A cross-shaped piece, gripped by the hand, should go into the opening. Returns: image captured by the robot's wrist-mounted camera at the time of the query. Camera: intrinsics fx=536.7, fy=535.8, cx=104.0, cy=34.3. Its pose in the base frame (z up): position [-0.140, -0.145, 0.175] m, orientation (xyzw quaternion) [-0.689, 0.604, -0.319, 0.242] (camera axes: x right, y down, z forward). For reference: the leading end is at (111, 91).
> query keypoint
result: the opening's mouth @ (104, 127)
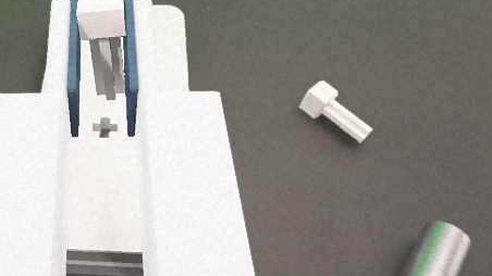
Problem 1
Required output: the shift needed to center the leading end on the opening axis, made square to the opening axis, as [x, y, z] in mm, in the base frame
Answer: [21.6, 4.5, -0.8]
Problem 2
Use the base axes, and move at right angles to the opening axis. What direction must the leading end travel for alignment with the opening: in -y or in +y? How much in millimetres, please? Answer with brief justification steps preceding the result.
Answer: Move right ≈ -2.5 mm, along [0.10, -0.98, 0.18]
Move away from the camera ≈ 21.9 mm, along [1.00, 0.10, -0.02]
y: -2.5 × -0.98 + 21.9 × 0.1 = 4.6 mm
Final answer: 4.6 mm +y
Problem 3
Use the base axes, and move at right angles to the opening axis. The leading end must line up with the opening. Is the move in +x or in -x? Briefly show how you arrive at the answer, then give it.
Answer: Move right ≈ -2.5 mm, along [0.10, -0.98, 0.18]
Move away from the camera ≈ 21.9 mm, along [1.00, 0.10, -0.02]
x: -2.5 × 0.1 + 21.9 × 1.0 = 21.6 mm
Final answer: +x
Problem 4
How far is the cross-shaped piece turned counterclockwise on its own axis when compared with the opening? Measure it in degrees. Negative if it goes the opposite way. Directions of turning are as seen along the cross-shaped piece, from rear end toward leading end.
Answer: +4
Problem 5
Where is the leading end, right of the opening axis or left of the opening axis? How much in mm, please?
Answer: 2.5 mm right
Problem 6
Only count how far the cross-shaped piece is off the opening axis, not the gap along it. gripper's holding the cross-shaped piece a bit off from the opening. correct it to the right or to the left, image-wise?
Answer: to the left
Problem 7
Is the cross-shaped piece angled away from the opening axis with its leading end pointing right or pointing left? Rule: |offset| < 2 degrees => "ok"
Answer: Right
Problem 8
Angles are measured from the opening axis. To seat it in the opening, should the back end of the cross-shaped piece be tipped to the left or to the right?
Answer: right
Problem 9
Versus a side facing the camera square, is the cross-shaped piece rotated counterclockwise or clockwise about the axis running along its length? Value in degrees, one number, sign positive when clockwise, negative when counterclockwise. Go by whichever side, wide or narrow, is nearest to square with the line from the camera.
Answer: +4
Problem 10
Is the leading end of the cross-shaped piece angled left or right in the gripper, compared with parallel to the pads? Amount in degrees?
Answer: 6 degrees right
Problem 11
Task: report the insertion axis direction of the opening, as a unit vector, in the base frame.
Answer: [0.00, -0.18, -0.98]
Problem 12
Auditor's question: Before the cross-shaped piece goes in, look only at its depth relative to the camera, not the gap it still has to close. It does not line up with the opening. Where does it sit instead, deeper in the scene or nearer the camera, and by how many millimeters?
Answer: Nearer the camera, 21.9 mm
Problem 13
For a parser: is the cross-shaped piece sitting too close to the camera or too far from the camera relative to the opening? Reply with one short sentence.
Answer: It is too close to the camera.
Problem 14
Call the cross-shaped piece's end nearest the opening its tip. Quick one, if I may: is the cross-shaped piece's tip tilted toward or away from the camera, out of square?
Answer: Toward
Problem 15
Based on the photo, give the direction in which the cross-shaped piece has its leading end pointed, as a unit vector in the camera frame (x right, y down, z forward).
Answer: [0.10, 0.86, 0.50]
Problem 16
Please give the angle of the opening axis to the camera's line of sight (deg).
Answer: 38
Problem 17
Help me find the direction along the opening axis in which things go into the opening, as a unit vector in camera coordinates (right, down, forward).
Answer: [0.03, 0.73, 0.68]
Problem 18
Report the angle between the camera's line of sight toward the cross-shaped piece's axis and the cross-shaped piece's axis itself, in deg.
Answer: 54
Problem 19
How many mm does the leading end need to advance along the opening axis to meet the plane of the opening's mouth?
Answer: 44.2 mm
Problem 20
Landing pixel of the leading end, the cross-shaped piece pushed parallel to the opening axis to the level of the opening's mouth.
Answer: (114, 180)
